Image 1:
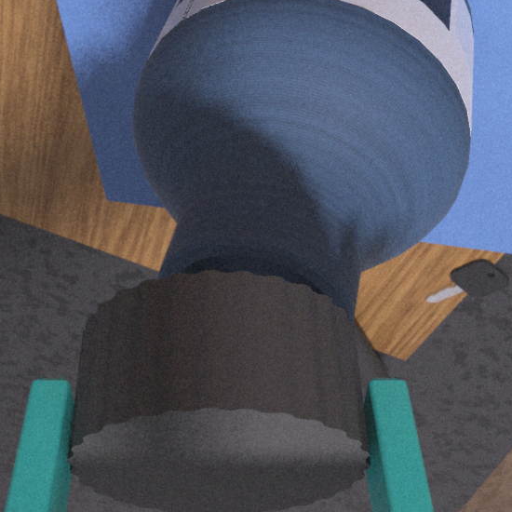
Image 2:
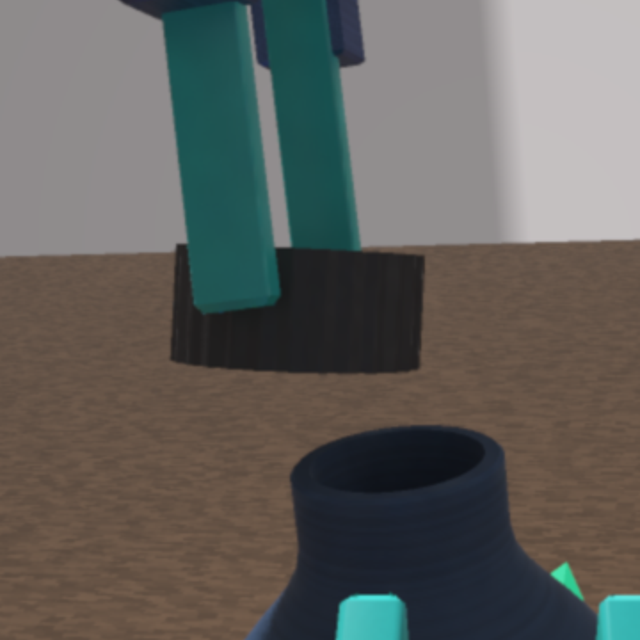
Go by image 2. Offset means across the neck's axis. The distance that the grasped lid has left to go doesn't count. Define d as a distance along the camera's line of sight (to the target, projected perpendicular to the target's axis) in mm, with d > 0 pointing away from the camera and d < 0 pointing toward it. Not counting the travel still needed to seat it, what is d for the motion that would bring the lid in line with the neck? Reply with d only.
-3.5
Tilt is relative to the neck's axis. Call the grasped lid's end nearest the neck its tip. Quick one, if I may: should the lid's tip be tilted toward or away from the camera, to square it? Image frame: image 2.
Away
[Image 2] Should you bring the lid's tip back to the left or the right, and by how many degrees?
The right, 9°
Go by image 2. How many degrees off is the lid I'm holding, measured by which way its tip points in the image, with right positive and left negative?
-9°
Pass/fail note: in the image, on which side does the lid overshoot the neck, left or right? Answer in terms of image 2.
Left
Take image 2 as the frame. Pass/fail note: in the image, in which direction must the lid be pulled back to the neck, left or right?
Right
